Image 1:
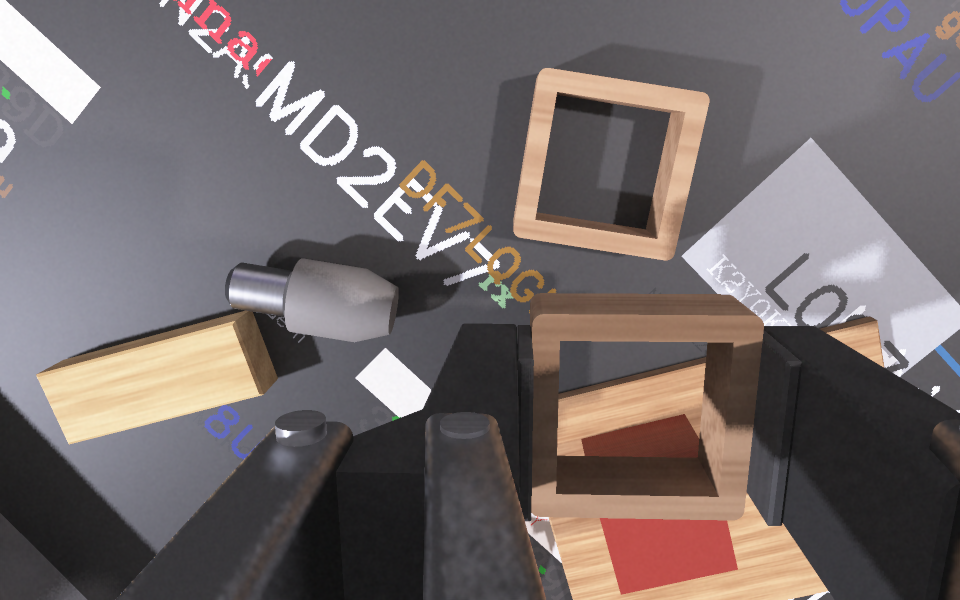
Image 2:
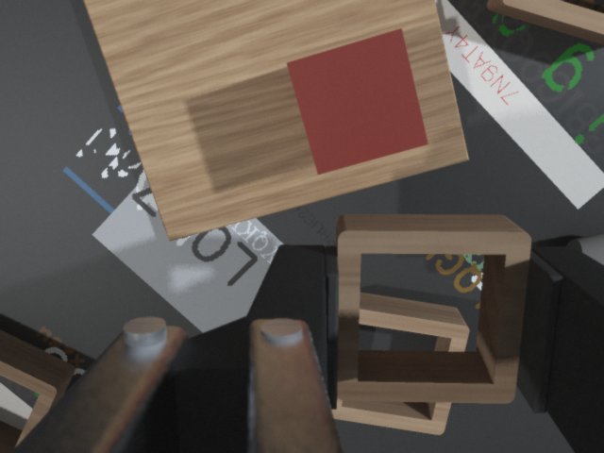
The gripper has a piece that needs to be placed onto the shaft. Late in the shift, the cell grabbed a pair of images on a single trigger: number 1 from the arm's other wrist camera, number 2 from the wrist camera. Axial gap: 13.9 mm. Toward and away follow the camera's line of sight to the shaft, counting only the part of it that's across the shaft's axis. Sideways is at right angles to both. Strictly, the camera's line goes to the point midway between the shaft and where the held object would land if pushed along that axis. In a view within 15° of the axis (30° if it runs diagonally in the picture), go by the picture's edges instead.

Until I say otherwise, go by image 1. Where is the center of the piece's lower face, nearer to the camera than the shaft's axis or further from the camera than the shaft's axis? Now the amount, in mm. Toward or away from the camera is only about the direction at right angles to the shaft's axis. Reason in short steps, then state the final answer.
Leading end at (627, 388), shaft at (666, 531)
Gap along the axis ≈ 13.9 mm
Pushed straight on, it lands at (615, 359)
Its miss has a component of 179.5 px nearer to the camera
Scale that way ≈ 4.81 px/mm
Offset = 179.5 / 4.81 = 37.3 mm
Answer: Nearer, 37.3 mm

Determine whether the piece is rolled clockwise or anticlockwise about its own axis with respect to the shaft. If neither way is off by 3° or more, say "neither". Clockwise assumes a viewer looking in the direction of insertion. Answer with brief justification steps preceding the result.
Across its leading end, its midline runs from (528, 387) to (728, 390)
Matched to the shaft, that would run from (532, 412) to (726, 364)
So it's rolled about 16° clockwise
Answer: Clockwise
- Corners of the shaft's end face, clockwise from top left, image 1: (592, 493), (714, 465), (738, 569), (620, 594)
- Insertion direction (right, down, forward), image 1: [0.04, -0.26, 0.97]
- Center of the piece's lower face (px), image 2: (417, 294)
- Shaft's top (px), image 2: (358, 104)
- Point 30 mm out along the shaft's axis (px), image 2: (370, 114)
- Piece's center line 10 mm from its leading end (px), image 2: (427, 315)
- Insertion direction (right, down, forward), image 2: [0.04, -0.26, 0.97]
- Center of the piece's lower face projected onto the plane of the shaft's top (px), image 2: (407, 270)
